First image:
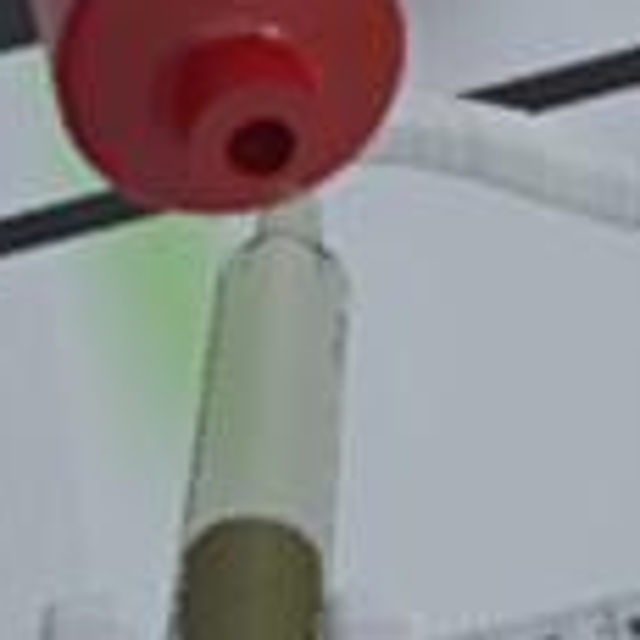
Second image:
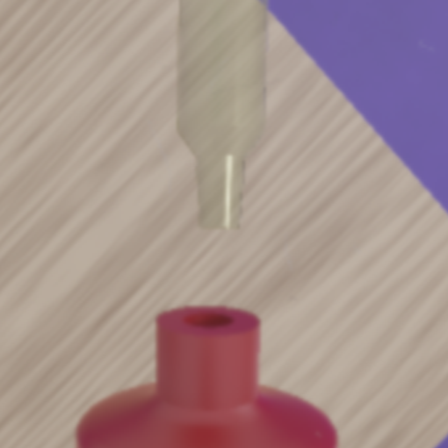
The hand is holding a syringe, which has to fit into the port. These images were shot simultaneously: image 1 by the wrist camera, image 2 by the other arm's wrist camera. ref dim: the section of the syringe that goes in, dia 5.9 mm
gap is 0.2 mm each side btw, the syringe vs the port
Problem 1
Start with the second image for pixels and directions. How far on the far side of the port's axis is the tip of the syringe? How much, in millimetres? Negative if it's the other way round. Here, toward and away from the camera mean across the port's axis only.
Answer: 0
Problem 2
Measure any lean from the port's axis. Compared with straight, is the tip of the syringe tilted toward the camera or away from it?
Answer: The tip is tilted 15° toward the camera.
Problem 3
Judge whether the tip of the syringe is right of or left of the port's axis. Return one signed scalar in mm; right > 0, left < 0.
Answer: +1
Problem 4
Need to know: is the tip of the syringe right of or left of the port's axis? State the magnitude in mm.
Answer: right, 1 mm
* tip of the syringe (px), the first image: (291, 208)
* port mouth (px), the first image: (260, 148)
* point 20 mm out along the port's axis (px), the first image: (307, 278)
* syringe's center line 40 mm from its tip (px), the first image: (257, 538)
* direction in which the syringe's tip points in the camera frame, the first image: [0.09, -0.61, 0.79]
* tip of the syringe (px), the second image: (219, 228)
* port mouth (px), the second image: (208, 319)
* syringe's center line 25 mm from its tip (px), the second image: (222, 13)
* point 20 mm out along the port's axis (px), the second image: (211, 155)
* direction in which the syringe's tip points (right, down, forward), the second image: [-0.01, 1.00, 0.06]
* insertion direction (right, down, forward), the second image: [-0.01, 0.95, 0.31]
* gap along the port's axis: 11 mm
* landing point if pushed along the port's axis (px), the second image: (217, 321)
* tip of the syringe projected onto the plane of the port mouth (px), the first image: (265, 136)
